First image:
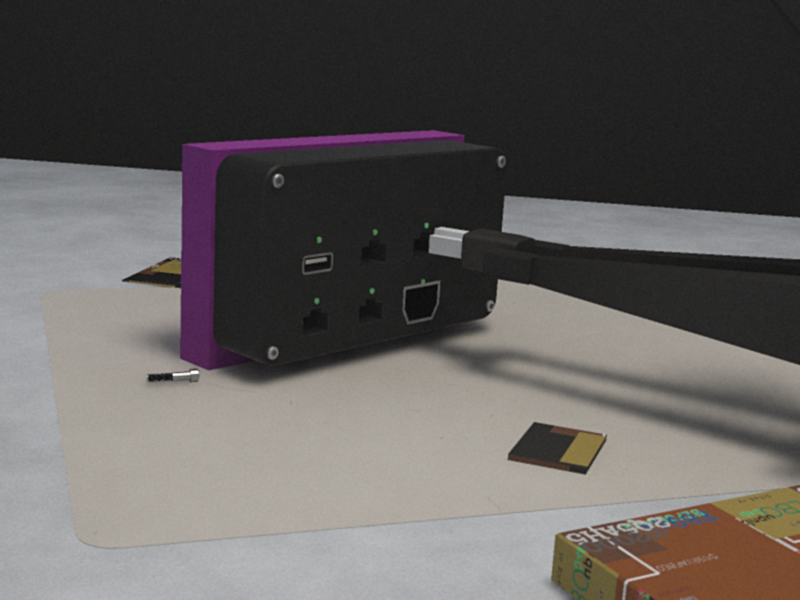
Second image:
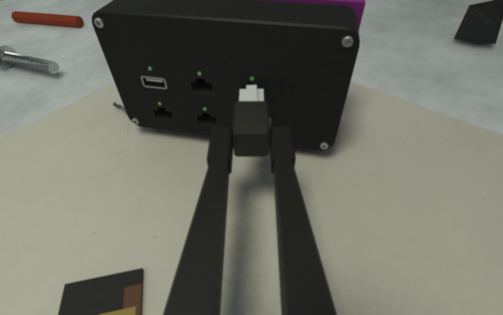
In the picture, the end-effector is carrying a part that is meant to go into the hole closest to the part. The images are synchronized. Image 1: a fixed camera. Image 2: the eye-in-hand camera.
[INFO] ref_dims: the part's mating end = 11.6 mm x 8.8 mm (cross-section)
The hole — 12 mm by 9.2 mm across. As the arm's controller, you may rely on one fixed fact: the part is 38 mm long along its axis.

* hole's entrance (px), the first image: (424, 247)
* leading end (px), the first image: (436, 242)
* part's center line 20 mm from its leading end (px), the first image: (482, 249)
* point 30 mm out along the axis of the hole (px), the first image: (483, 261)
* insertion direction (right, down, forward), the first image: [-0.71, -0.21, 0.67]
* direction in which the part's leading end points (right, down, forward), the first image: [-0.84, -0.17, 0.52]
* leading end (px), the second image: (251, 94)
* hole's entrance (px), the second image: (252, 93)
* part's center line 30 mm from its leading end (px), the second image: (251, 133)
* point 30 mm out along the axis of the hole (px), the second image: (238, 130)
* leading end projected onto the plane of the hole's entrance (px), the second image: (253, 88)
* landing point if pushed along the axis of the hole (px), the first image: (426, 239)

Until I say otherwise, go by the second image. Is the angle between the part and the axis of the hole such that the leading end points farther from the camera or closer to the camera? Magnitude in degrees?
farther, 4°

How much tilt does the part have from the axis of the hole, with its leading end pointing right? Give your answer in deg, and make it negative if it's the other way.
-11

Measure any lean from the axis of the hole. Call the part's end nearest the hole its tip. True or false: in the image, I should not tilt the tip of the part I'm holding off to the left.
True

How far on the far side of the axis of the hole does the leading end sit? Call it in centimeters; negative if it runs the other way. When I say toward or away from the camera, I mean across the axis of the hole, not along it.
-0.30

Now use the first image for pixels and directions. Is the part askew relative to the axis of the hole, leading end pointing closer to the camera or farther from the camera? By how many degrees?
closer, 11°

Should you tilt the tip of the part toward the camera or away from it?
away
